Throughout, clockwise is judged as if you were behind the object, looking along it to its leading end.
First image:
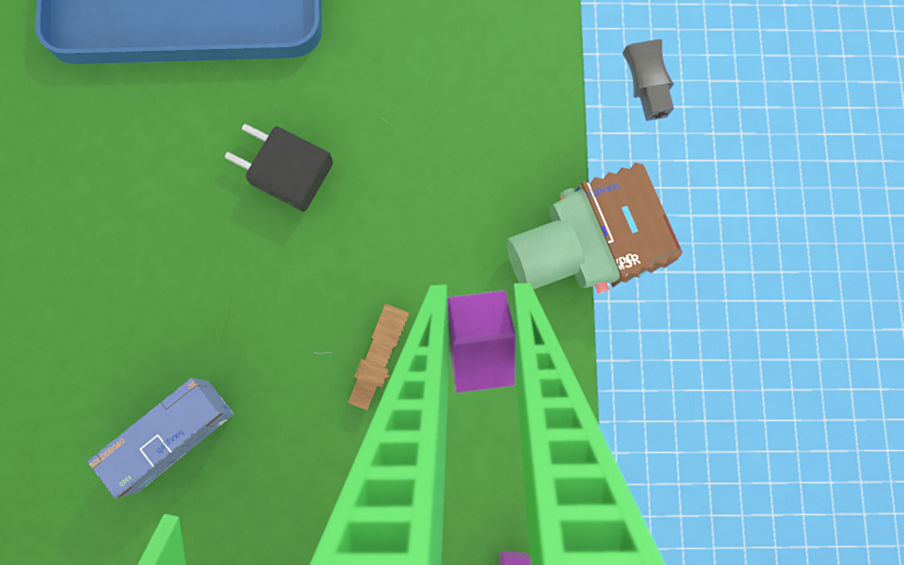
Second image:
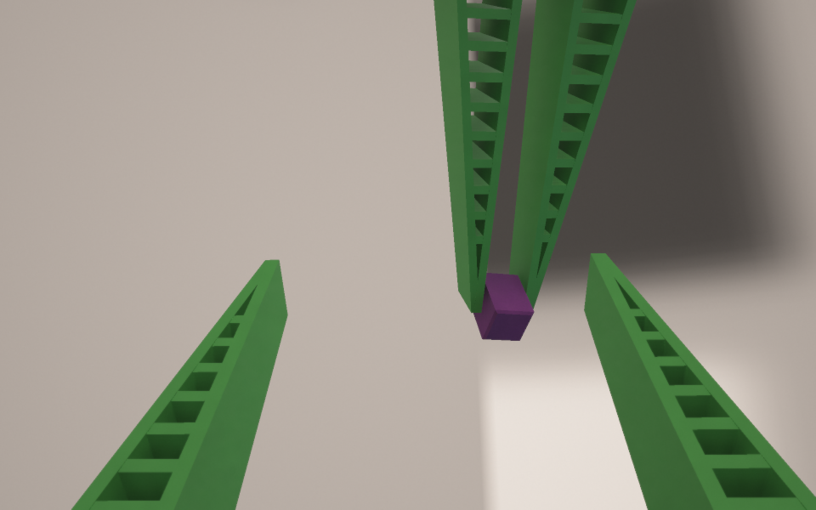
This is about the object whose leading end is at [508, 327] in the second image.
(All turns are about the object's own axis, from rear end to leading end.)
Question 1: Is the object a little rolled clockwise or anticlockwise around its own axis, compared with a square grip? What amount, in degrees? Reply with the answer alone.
Anticlockwise, 8°
